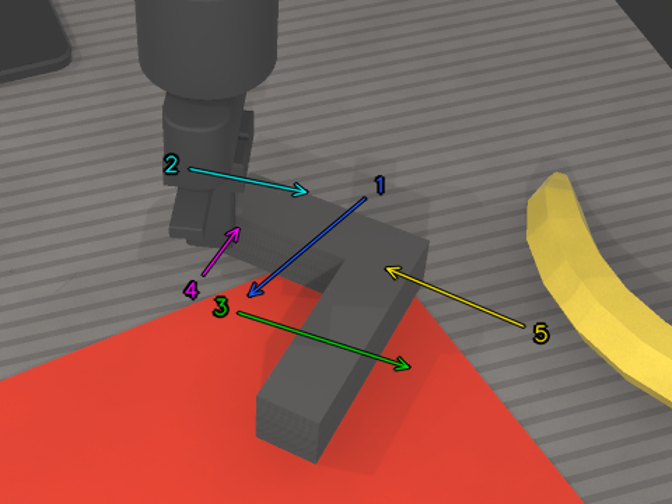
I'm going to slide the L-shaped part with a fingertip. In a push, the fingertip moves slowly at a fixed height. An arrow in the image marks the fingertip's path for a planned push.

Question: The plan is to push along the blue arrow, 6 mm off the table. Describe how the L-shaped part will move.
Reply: It slides, and turns counterclockwise by about 40° (seen from above).
